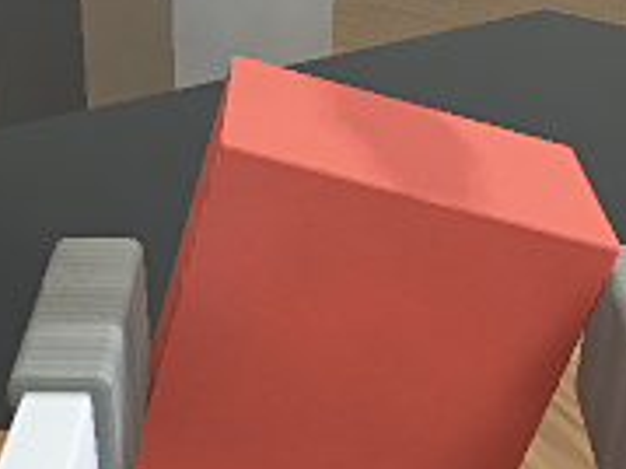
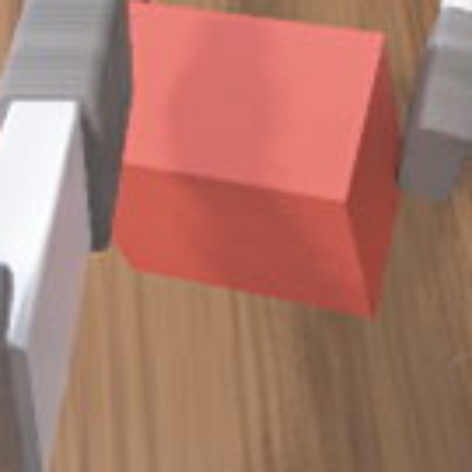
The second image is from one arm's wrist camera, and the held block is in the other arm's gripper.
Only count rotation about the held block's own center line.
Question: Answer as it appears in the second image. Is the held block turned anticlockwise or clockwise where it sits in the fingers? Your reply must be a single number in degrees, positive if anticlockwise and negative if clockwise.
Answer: 16

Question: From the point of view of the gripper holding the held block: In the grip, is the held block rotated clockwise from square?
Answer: yes

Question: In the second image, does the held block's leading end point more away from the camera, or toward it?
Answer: toward

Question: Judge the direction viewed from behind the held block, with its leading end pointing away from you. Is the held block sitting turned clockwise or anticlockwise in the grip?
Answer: clockwise

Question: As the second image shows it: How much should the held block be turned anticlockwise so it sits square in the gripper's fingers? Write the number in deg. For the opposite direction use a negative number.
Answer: -16
